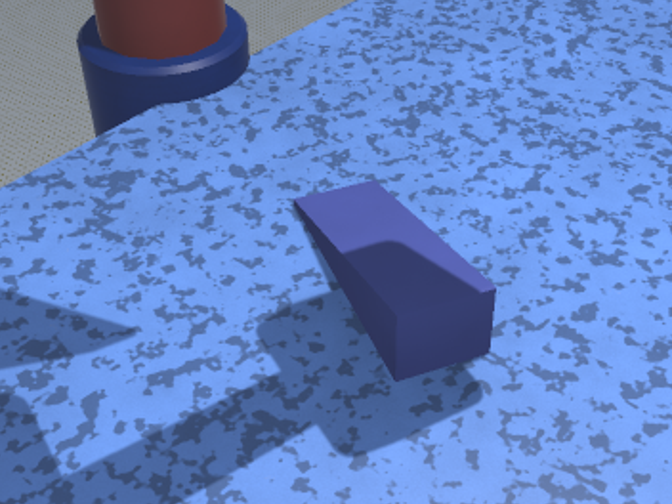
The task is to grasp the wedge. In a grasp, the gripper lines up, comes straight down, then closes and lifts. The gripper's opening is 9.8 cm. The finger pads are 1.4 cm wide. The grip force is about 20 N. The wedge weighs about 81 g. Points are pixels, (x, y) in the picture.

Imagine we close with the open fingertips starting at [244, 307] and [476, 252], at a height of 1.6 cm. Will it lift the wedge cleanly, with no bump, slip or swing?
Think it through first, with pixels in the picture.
Way in: clear.
The fingers overlap it by 1.0 cm from their tips.
Width at the pads: 3.9 cm
Once gripped, the pads press on it head-on.
Weight: about 81 g
Center of mass: [399, 276], 0.1 cm horizontally from the middle of where it's gripped
The pads can hold that.
Answer: Yes
